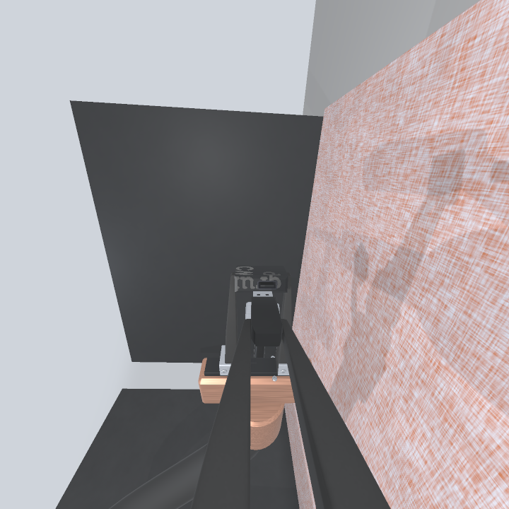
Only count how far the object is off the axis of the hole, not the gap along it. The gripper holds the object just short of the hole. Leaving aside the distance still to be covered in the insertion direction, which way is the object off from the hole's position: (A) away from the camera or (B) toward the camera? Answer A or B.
B
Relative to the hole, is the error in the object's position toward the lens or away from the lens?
Toward the lens
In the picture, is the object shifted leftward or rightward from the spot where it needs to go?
It's shifted leftward.
